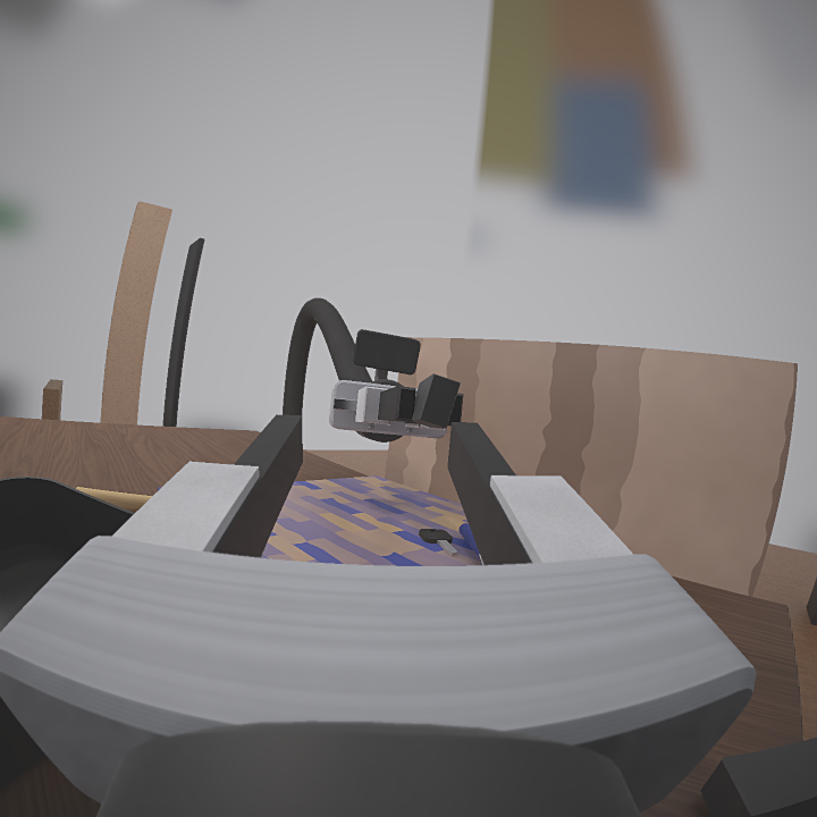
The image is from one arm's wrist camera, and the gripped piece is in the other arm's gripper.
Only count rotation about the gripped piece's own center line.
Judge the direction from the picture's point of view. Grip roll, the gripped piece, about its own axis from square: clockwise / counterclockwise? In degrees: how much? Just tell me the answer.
clockwise, 12°
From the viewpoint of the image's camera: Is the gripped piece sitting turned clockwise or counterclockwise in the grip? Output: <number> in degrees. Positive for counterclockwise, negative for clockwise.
-12
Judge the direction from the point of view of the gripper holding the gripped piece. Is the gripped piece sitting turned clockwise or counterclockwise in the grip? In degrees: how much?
counterclockwise, 12°
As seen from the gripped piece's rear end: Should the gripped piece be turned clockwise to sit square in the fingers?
yes
